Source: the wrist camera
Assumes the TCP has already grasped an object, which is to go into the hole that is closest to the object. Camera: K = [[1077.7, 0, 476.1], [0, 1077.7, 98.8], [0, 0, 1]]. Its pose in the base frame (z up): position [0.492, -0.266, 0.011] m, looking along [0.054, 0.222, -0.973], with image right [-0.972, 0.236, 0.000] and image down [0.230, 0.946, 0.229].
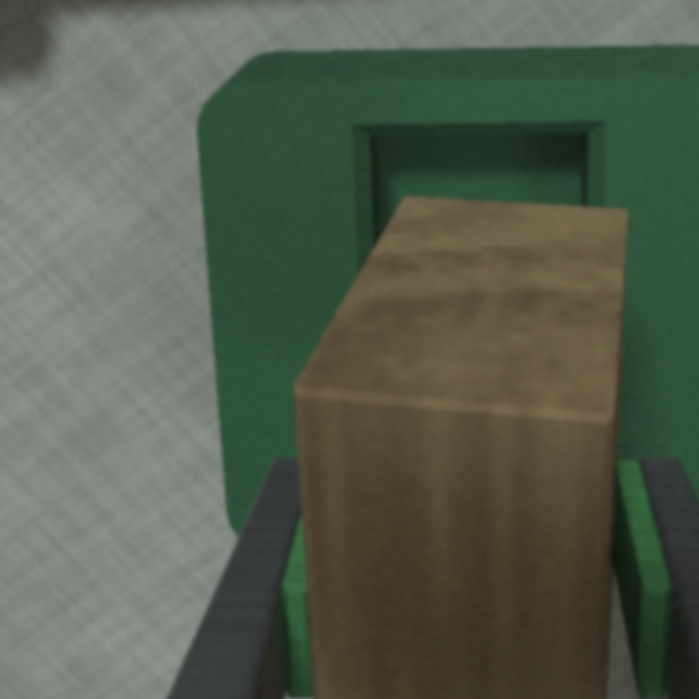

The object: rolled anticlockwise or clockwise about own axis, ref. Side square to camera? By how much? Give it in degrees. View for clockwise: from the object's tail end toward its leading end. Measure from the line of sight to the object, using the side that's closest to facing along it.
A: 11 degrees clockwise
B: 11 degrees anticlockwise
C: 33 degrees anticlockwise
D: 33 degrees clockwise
B
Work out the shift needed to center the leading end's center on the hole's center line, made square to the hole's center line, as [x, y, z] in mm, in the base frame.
[4.3, 3.6, 0.0]
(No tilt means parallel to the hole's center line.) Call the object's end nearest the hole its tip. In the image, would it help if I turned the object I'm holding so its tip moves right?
No
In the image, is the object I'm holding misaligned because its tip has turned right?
Yes
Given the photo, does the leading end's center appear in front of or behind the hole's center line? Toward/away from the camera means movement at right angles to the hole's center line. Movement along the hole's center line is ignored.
in front
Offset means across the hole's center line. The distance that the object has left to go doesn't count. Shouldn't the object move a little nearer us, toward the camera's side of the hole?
No
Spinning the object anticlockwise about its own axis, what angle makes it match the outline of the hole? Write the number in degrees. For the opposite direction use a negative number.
1
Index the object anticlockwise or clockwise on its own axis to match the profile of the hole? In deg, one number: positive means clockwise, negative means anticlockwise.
-1
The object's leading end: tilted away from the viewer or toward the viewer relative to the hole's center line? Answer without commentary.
toward
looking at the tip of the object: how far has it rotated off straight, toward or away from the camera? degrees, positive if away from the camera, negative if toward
-4°
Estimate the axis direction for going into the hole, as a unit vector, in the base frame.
[0.00, 0.00, -1.00]
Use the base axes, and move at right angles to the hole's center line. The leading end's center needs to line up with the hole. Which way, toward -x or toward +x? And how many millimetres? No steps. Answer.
4.3 mm +x
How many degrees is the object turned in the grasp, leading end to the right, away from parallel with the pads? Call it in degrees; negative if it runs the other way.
9
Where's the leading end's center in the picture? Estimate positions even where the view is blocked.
(513, 403)
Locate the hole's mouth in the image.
(481, 328)
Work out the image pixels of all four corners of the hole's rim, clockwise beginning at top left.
(367, 139), (590, 136), (587, 502), (382, 505)
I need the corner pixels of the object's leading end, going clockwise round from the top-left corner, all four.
(410, 199), (622, 211), (608, 590), (419, 569)
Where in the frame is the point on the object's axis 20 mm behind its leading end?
(486, 527)
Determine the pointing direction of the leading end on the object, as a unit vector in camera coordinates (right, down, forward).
[0.16, -0.29, 0.94]
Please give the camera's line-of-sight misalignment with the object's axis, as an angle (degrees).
34
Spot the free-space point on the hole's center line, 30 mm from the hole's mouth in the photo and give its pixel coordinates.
(483, 451)
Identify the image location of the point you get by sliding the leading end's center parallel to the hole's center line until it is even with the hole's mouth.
(506, 297)
